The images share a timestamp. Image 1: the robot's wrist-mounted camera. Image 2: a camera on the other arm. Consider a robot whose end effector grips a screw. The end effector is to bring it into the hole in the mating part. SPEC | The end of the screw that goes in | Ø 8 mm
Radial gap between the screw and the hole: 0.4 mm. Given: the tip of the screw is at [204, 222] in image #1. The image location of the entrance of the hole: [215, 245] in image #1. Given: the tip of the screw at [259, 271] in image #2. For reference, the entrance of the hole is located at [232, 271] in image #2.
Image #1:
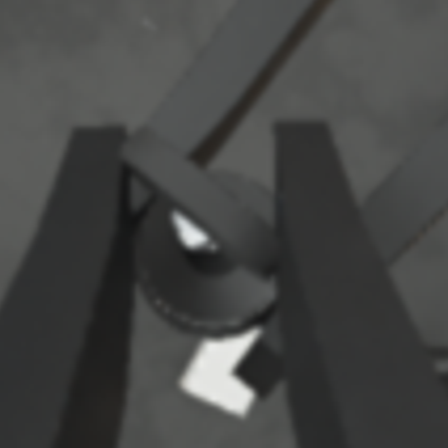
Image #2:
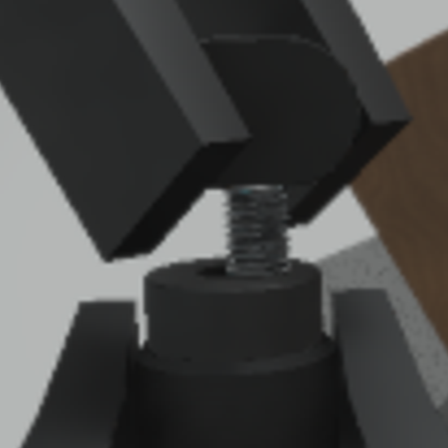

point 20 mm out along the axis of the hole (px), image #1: [212, 228]
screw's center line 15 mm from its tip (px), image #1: [203, 208]
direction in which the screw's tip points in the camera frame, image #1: [-0.05, 0.22, 0.97]
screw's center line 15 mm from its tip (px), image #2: [252, 146]
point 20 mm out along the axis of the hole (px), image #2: [224, 105]
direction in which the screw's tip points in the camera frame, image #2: [0.03, 0.98, 0.19]
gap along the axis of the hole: 0.2 mm
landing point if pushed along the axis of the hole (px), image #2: [259, 272]
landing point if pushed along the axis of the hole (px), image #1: [204, 222]

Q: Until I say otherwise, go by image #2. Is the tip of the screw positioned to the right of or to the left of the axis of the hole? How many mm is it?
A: 3.2 mm right

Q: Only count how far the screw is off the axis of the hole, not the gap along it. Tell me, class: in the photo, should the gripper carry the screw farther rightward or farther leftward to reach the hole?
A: It should carry it farther leftward.

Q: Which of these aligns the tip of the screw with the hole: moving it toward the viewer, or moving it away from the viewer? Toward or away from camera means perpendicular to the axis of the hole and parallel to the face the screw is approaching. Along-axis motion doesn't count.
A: away

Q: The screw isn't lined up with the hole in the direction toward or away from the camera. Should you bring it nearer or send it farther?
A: Farther

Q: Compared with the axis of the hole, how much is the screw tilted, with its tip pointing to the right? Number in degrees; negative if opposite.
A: 0

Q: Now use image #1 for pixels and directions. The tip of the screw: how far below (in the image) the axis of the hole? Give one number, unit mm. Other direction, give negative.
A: -3.3

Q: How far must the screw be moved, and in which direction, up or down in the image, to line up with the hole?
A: 3.3 mm down
